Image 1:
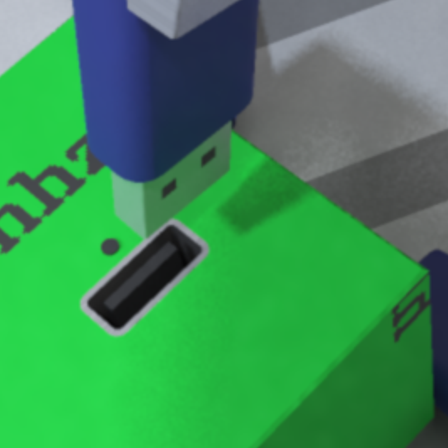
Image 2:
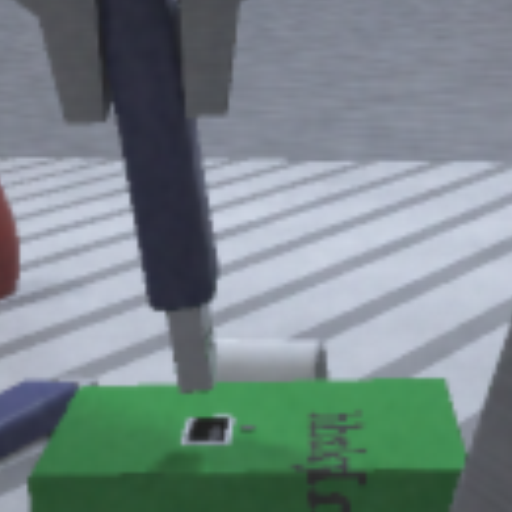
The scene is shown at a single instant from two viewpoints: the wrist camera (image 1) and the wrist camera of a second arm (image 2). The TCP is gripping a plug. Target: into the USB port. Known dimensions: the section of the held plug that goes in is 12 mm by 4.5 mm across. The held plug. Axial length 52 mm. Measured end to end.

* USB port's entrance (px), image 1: [145, 276]
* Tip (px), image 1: [173, 192]
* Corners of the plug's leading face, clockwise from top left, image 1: [113, 214], [199, 145], [231, 170], [145, 241]
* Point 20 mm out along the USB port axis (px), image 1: [102, 169]
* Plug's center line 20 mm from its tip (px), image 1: [170, 63]
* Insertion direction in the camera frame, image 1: [0.14, 0.54, 0.83]
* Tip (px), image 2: [199, 376]
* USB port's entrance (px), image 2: [208, 430]
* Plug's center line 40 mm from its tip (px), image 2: [149, 74]
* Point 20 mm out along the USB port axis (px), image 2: [202, 287]
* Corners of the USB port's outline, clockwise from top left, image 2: [192, 418], [229, 417], [224, 443], [185, 444]
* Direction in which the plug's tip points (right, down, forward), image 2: [0.19, 0.90, 0.40]
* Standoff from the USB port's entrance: 9.3 mm
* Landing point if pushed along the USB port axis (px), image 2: [201, 443]
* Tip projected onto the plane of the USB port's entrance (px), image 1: [188, 240]
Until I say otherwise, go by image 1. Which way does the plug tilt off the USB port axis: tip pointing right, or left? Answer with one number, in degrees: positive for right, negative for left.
-9.3
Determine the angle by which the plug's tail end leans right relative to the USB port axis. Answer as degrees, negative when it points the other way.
9.3
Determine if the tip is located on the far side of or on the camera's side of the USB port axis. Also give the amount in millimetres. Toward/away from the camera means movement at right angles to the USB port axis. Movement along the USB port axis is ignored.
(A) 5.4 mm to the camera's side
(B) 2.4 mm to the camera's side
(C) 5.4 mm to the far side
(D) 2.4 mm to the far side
D
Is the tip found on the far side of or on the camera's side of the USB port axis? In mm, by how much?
Far side, 2.4 mm
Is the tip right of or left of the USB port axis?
Right
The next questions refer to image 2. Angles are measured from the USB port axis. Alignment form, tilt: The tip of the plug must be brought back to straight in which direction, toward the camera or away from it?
The tip must be brought back 6.9° toward the camera.
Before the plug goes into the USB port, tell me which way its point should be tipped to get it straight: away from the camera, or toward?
Toward
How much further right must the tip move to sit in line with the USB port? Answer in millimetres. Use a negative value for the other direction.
0.9
